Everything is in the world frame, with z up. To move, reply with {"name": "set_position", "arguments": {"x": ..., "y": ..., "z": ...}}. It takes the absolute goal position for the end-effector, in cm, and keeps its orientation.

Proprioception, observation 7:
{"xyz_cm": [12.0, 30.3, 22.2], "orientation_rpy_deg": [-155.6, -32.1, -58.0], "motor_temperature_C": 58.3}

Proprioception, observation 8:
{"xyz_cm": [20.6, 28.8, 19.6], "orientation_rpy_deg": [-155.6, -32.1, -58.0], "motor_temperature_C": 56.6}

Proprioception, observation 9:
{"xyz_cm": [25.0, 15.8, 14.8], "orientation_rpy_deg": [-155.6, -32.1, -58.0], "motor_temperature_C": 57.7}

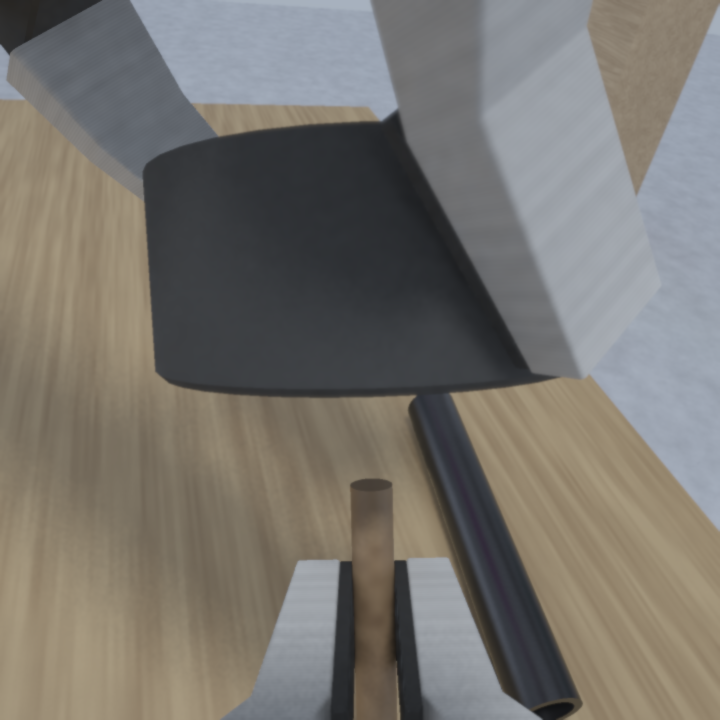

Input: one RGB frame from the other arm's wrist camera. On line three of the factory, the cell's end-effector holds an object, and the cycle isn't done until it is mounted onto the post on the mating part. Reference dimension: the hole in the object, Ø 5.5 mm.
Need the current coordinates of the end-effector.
[25.0, 15.8, 14.8]
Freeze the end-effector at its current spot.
{"name": "set_position", "arguments": {"x": 25.0, "y": 15.8, "z": 14.8}}
